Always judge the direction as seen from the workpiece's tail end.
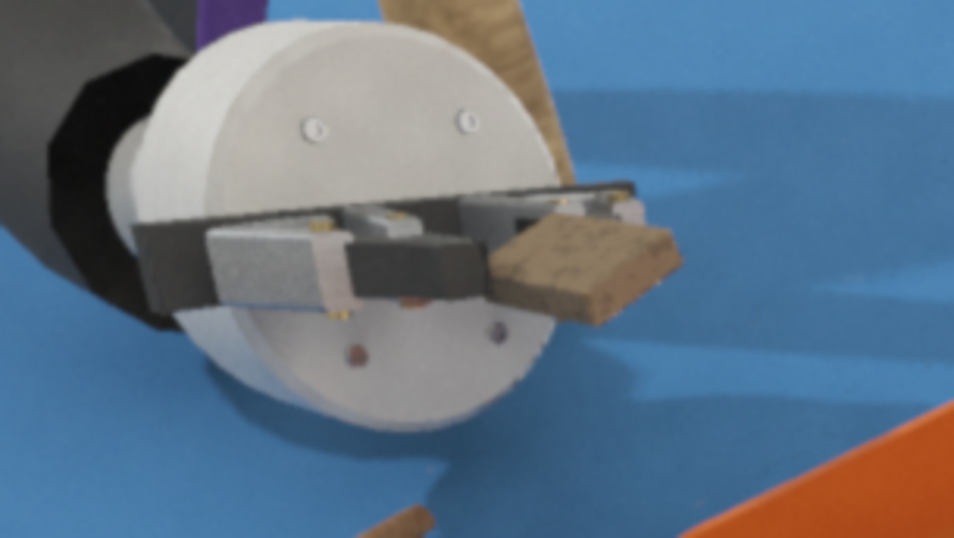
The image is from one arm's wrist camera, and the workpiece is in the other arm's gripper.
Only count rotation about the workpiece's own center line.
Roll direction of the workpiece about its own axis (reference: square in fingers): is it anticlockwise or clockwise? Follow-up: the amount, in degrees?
Clockwise, 24°
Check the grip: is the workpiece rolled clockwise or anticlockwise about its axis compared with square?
Clockwise
